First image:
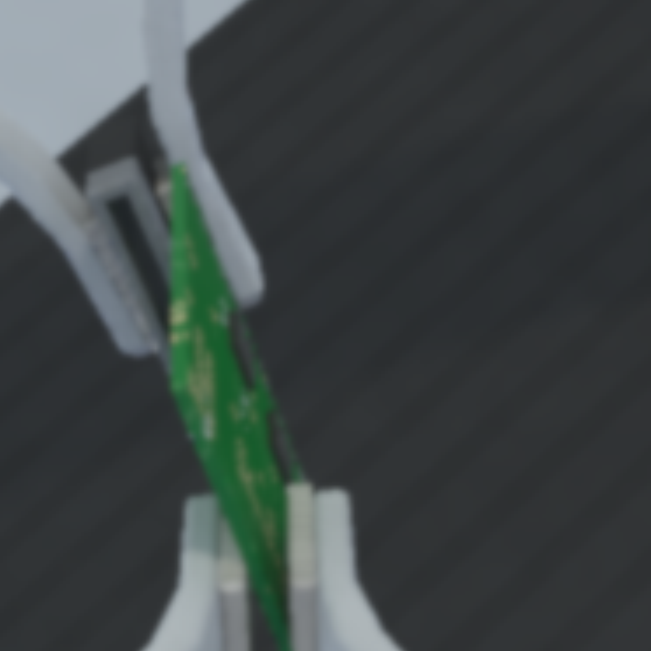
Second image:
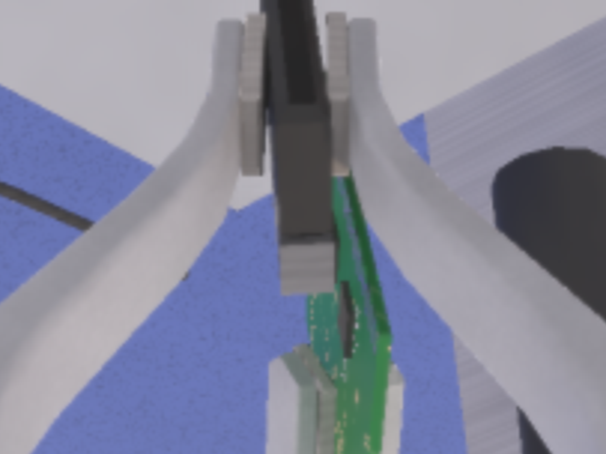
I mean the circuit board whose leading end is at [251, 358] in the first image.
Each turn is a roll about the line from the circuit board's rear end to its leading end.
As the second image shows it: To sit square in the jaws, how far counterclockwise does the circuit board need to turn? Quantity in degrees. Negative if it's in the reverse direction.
15
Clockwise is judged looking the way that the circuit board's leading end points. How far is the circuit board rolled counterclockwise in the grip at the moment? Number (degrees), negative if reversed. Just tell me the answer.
15
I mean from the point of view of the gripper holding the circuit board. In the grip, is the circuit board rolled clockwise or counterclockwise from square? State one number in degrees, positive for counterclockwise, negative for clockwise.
15
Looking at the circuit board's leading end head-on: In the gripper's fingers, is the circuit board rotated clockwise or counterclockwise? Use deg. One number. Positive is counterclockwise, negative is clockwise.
-15
